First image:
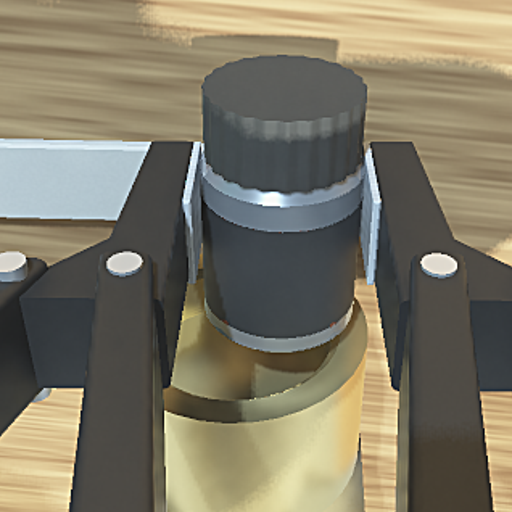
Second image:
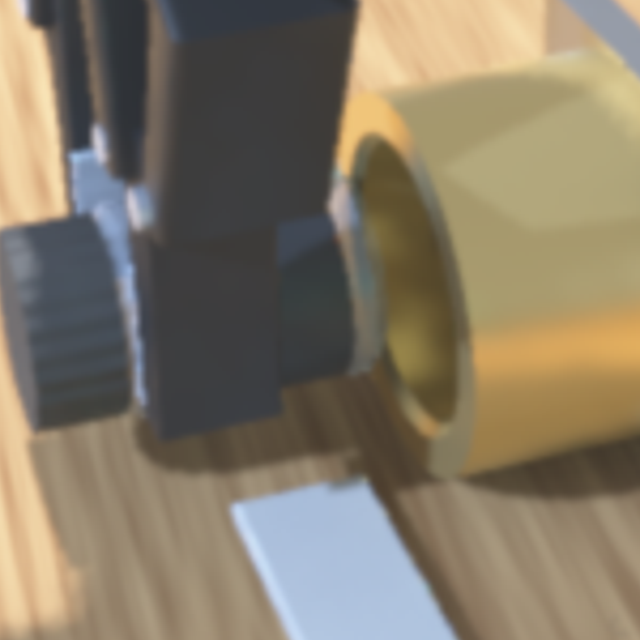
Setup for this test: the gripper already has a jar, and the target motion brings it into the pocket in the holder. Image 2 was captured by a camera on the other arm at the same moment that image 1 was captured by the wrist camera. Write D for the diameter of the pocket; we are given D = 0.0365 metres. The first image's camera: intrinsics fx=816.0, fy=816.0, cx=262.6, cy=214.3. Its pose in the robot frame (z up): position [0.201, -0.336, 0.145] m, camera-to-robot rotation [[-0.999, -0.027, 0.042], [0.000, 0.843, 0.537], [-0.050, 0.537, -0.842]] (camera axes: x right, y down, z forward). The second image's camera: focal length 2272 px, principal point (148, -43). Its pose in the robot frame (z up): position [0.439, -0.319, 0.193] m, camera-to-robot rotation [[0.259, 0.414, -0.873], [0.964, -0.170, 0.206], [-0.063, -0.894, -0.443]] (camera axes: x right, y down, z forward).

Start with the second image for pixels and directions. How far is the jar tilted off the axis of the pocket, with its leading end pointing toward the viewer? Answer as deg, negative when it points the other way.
1
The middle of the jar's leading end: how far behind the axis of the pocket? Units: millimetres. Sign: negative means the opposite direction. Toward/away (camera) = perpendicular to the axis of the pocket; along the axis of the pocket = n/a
7.0
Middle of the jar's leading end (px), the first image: (278, 310)
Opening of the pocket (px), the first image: (236, 324)
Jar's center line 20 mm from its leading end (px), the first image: (280, 221)
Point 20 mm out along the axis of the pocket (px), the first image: (234, 237)
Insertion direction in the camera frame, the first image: [0.00, 0.84, 0.54]
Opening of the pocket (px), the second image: (400, 283)
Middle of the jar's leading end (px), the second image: (357, 262)
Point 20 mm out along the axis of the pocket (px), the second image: (250, 315)
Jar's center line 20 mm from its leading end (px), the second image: (209, 291)
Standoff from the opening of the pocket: 3.1 mm
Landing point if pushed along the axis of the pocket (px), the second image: (379, 257)
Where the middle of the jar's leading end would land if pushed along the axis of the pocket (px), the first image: (278, 322)
